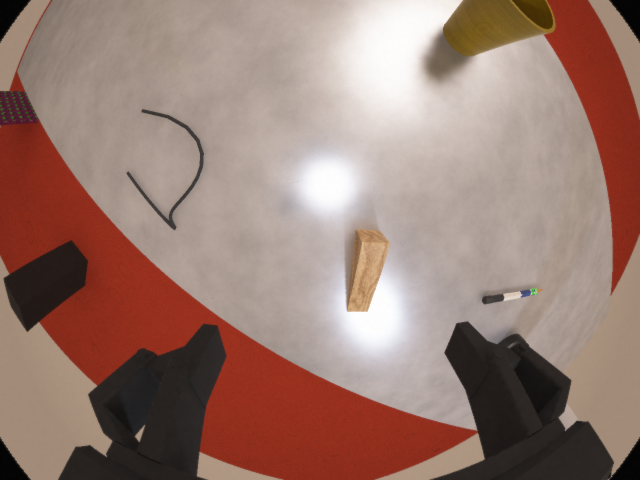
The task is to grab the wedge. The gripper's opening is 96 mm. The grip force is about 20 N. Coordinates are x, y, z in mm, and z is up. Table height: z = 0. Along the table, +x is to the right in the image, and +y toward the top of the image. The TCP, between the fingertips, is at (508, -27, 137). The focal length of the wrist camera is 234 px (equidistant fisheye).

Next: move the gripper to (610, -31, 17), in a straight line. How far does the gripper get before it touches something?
About 135 mm
